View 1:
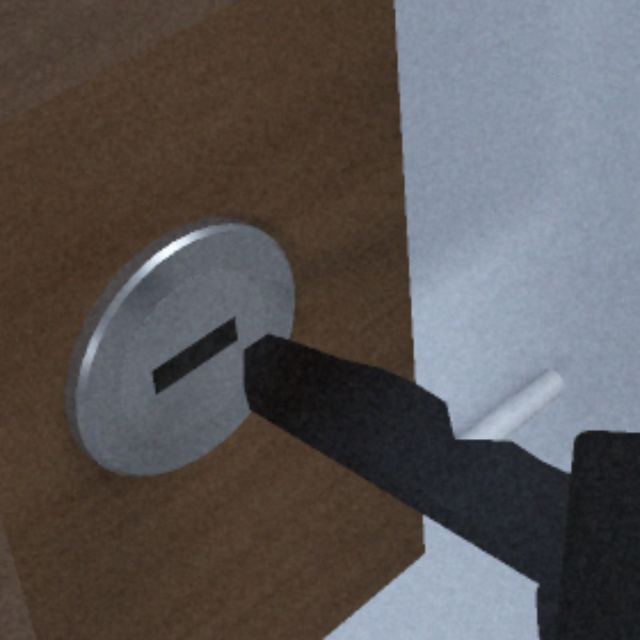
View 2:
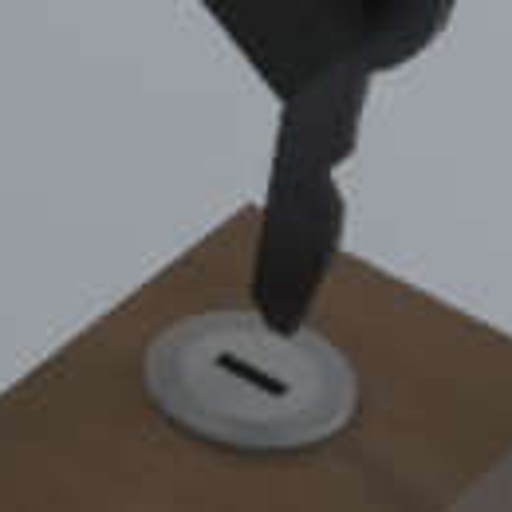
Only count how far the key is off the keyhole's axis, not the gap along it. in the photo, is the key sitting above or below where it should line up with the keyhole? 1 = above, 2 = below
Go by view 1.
1

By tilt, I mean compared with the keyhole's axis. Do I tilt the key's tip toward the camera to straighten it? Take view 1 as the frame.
Yes.

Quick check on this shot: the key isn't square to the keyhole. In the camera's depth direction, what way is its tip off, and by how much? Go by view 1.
Away from the camera, 5.0°

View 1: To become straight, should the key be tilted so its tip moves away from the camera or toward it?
It should be tilted so its tip moves toward the camera.

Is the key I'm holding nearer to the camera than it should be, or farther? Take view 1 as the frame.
It's nearer than it should be.

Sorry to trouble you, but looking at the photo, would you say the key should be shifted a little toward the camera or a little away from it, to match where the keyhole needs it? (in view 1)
away
